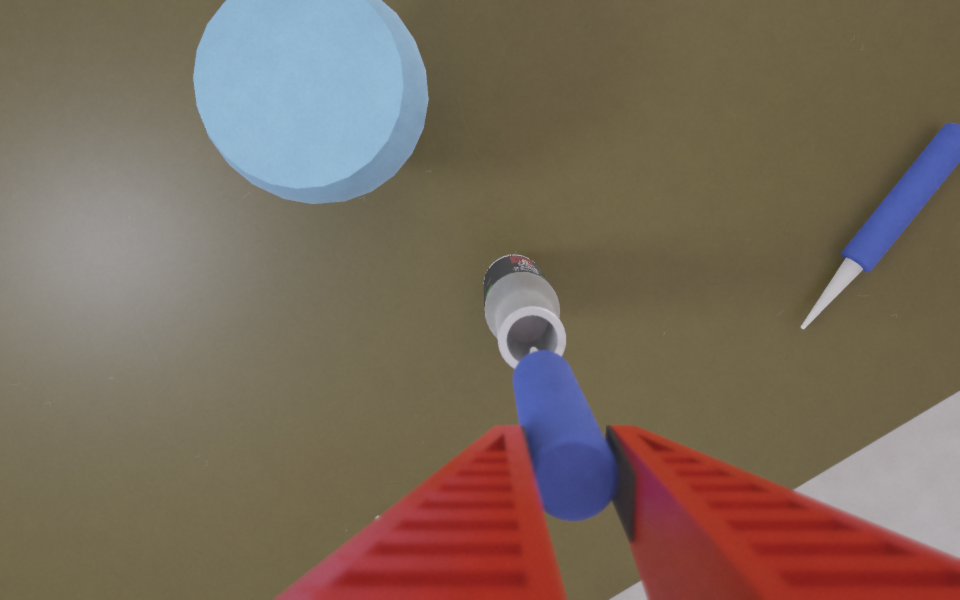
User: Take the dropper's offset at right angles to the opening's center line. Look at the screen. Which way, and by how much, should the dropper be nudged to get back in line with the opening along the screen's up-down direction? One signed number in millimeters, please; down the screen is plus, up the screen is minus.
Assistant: -1.7 mm
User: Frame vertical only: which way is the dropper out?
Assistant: Toward the bottom
